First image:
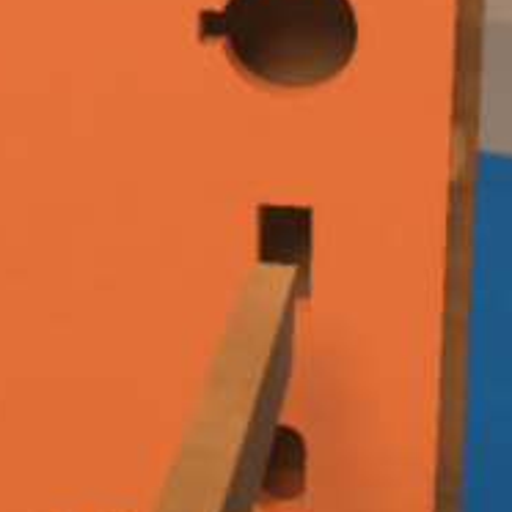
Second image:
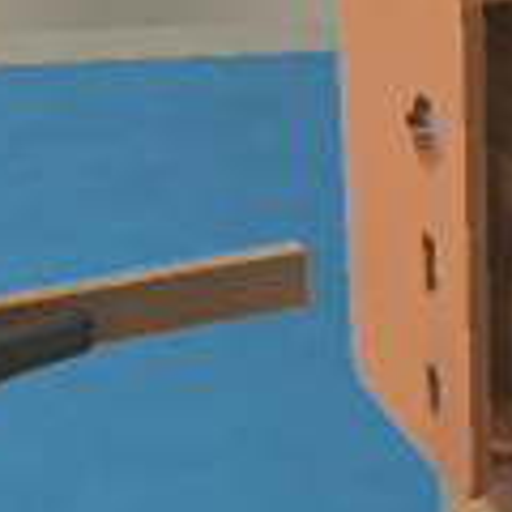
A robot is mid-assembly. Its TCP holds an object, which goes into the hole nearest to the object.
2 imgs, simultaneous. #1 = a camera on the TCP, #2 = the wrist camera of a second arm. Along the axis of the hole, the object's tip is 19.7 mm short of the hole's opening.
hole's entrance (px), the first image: [284, 258]
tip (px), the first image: [271, 315]
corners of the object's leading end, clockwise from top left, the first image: [249, 260], [297, 264], [292, 368], [245, 364]
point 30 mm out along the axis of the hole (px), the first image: [229, 411]
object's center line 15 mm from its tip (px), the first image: [242, 405]
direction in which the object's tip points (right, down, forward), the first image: [0.11, -0.25, 0.96]
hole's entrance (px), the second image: [429, 266]
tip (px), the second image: [304, 272]
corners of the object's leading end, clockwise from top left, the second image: [298, 240], [306, 250], [310, 304], [302, 295]
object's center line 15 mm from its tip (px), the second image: [203, 291]
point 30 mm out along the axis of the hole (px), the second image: [233, 300]
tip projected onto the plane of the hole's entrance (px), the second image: [433, 250]
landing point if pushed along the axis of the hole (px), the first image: [302, 226]
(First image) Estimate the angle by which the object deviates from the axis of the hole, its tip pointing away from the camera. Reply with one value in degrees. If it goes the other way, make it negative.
-0.7
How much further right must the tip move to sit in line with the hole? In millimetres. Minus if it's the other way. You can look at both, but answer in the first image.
-1
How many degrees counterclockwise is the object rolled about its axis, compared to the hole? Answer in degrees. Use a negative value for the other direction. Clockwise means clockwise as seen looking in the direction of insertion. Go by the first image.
-1.4
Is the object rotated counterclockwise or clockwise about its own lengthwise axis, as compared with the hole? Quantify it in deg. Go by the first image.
1.4° clockwise
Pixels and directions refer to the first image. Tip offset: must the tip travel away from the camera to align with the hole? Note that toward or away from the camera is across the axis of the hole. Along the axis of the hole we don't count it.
yes
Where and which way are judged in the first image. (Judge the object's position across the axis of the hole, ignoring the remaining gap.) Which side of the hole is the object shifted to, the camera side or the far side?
The camera side, 3 mm.
